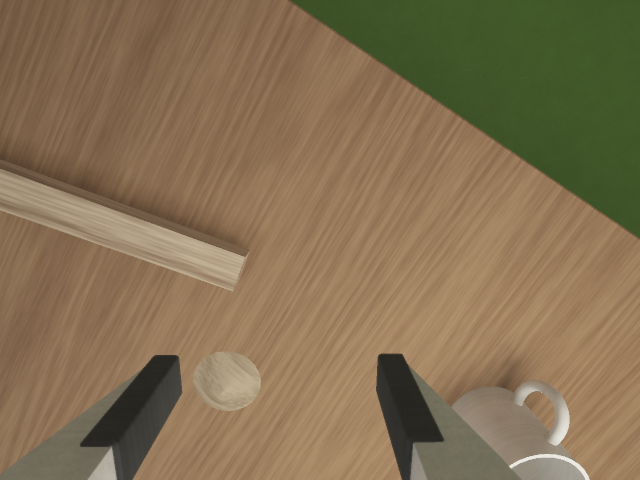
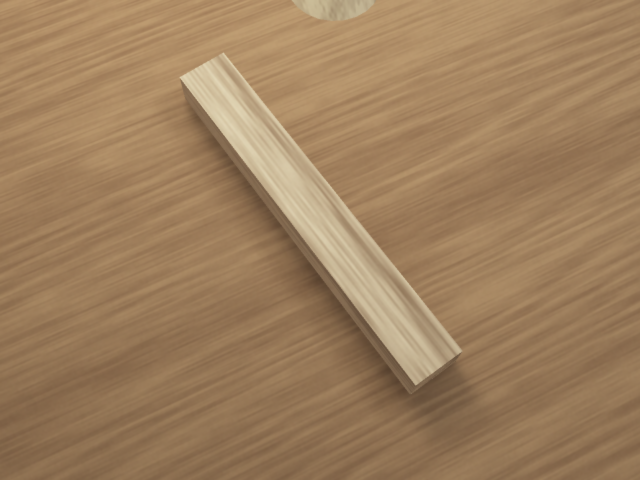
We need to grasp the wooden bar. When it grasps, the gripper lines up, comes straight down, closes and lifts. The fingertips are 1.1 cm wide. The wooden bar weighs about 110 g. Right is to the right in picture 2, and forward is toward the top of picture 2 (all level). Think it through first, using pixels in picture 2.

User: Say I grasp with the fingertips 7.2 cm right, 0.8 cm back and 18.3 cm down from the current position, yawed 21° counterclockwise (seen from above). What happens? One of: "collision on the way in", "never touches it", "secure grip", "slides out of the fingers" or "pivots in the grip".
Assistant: Open fingertips: [178, 61] and [271, 79]
Their height above the table: 1.8 cm
Way in: clear.
The fingers overlap it by 0.6 cm from their tips.
They meet a corner or a slope.
That's too steep for friction to hold.
Answer: slides out of the fingers
